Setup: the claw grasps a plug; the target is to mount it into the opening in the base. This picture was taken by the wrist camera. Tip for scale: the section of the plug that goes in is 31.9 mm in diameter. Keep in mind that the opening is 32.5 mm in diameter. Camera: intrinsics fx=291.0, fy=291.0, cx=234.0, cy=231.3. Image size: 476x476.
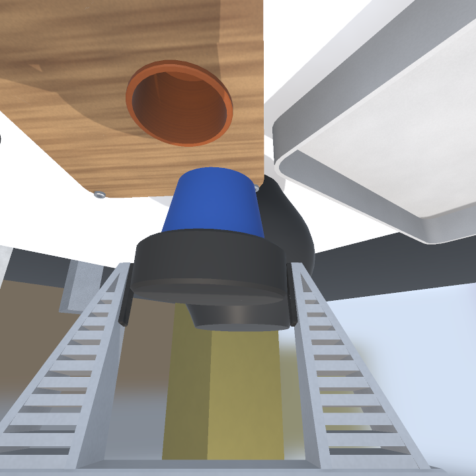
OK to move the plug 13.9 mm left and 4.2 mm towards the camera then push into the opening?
No. Tilt the plug's rear end 2° towards the camera, pivoting on its leading end. Then make that move, and guide it straight in.
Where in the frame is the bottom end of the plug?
(216, 188)
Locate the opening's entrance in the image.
(180, 113)
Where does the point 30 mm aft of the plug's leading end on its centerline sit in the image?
(210, 277)
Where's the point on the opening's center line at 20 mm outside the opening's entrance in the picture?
(175, 160)
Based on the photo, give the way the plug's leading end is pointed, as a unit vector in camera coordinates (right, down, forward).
[0.03, -0.94, 0.35]
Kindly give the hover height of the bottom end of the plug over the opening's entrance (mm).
26.6 mm
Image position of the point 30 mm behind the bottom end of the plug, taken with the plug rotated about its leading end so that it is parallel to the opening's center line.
(213, 276)
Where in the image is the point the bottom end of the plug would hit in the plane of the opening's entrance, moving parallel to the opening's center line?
(218, 126)
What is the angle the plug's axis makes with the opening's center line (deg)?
3°
